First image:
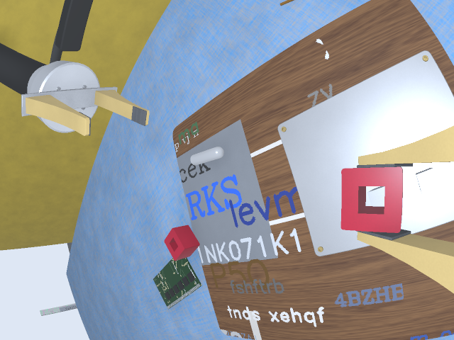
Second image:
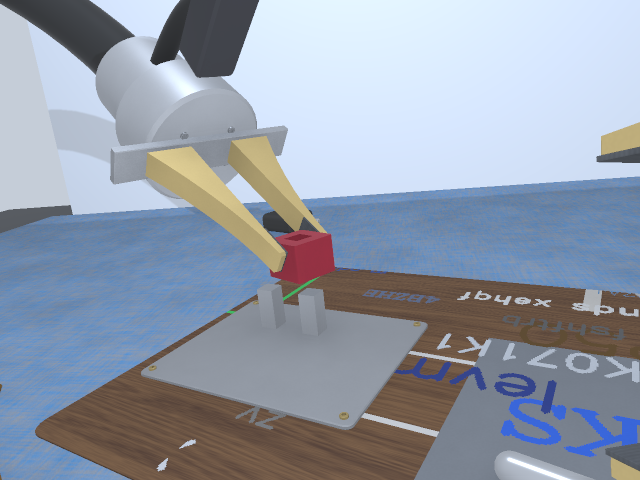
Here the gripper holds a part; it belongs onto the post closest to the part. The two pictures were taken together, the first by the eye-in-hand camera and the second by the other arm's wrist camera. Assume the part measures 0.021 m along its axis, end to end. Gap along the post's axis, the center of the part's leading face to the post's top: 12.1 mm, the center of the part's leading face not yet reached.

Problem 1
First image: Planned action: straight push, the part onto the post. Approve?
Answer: Not yet. Turn the part 18 deg counterclockwise, as seen from its rear end. Shift the part 3 mm down in the image. Then slide it straight on.
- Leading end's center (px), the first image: [376, 194]
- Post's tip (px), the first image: [378, 198]
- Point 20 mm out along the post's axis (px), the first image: [373, 203]
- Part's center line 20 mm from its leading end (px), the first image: [371, 199]
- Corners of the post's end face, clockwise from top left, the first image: [367, 192], [384, 186], [390, 205], [372, 210]
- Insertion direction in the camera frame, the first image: [0.67, -0.01, 0.74]
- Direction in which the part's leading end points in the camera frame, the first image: [0.65, -0.01, 0.76]
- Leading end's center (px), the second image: [302, 273]
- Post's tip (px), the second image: [310, 291]
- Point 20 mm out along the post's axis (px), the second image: [306, 258]
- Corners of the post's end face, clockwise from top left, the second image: [297, 294], [307, 287], [322, 289], [313, 296]
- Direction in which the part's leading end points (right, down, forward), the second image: [0.12, 0.96, 0.24]
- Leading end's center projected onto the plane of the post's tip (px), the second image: [305, 293]
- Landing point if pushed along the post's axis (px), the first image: [379, 192]
